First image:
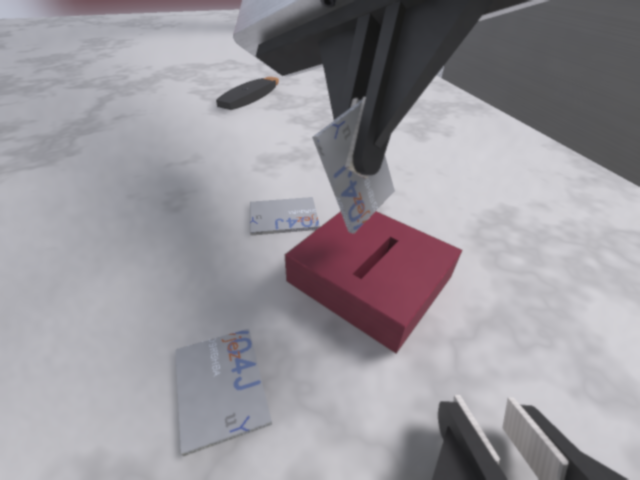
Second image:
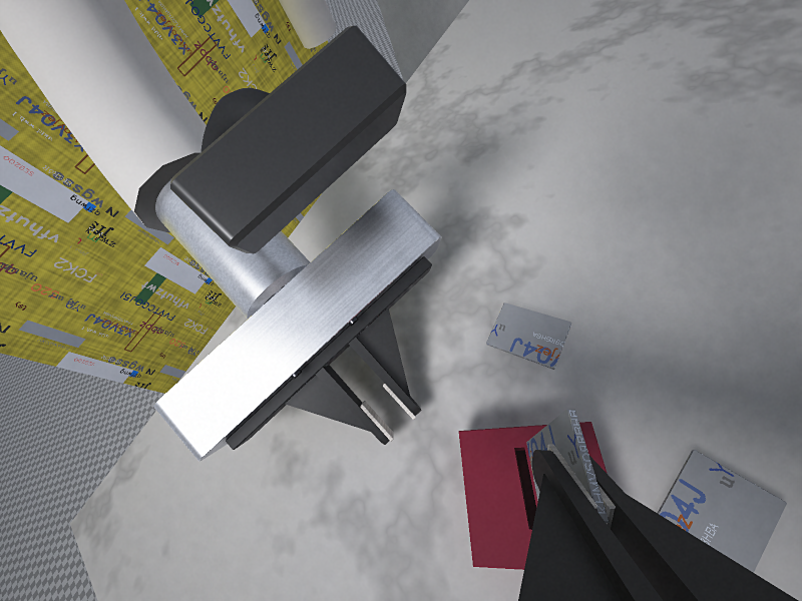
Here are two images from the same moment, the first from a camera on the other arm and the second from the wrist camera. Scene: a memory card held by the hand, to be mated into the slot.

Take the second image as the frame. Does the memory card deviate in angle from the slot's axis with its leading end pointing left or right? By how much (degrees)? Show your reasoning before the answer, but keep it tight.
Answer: Leading end at (537, 483)
30 mm back along its center line: (582, 461)
If it were straight, that would be at (537, 482)
The difference has a component of 49.8 px right
At about 4.63 px/mm, that's 49.8 / 4.63 = 10.8 mm
Its back end leans asin(10.8 / 30) = 21° that way, so its leading end points left
Answer: 21° left
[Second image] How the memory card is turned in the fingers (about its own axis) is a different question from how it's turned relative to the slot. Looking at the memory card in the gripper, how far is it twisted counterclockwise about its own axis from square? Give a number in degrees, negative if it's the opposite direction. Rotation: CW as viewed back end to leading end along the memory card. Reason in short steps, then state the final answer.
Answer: Across its leading end, its midline runs from (529, 442) to (547, 530)
Square in the fingers, that would run from (529, 442) to (547, 530)
So it's rolled about 0°
Answer: 0
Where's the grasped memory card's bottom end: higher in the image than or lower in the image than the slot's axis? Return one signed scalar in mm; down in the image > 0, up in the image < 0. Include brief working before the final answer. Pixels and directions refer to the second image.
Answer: Leading end at (537, 483), slot at (526, 486)
Gap along the axis ≈ 18.8 mm
Pushed straight in, it lands at (537, 483)
Its miss has a component of 3.0 px up in the image
Scale that way ≈ 3.24 px/mm
Offset = 3.0 / 3.24 = 0.9 mm
Answer: -0.9
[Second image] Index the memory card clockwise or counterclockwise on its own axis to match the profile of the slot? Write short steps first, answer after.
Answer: Across its leading end, its midline runs from (529, 442) to (547, 530)
Matched to the slot, that would run from (528, 442) to (548, 530)
So it's rolled about 2° clockwise
Answer: Counterclockwise
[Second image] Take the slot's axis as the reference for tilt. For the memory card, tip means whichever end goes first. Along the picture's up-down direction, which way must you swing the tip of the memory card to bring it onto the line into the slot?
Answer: Upward
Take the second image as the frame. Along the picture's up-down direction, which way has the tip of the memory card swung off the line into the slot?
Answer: Downward
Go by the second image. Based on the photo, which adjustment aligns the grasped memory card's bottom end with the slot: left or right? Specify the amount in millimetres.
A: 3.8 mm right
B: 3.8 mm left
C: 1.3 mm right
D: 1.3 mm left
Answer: B
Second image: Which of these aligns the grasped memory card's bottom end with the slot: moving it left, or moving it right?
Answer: Left
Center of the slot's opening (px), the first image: (376, 256)
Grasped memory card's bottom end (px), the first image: (373, 211)
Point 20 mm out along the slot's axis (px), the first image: (385, 211)
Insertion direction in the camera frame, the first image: [0.00, 0.73, 0.68]
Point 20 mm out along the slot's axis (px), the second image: (525, 486)
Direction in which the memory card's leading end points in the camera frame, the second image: [-0.01, 0.61, 0.79]
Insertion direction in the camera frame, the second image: [0.36, 0.46, 0.81]
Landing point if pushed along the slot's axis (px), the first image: (366, 253)
